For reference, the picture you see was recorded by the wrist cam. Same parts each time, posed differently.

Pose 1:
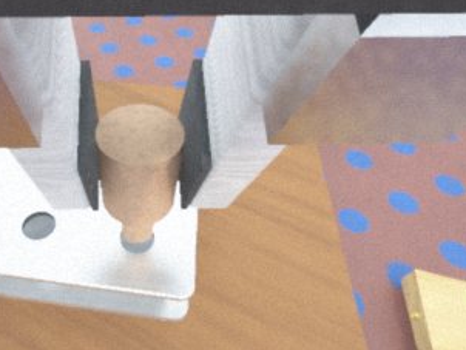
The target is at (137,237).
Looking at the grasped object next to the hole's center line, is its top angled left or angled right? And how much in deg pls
0°
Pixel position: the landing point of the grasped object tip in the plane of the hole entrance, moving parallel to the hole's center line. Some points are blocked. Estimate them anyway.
(137,237)
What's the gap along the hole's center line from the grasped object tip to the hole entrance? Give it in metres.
0.0050 m

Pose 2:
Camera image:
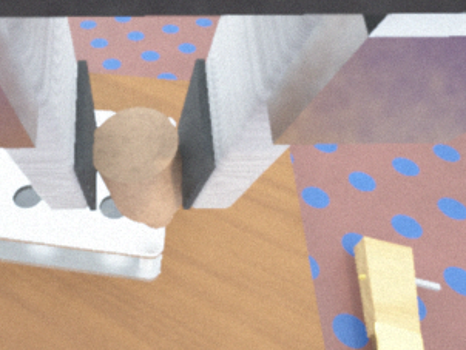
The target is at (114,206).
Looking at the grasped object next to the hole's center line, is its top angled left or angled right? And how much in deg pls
left, 11°
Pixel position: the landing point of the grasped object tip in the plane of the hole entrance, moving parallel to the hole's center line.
(154,234)
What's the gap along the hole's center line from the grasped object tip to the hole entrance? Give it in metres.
0.0123 m

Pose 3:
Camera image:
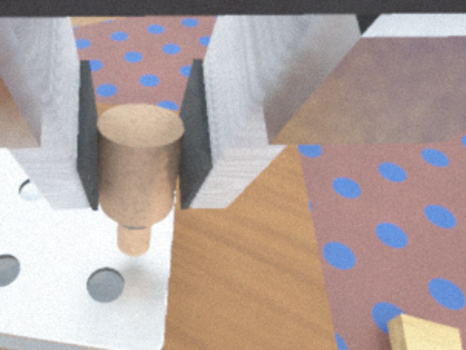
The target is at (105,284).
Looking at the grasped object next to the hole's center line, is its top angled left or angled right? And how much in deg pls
right, 3°
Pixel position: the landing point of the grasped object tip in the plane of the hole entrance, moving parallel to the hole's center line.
(133,258)
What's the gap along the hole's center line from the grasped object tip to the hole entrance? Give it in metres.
0.0092 m
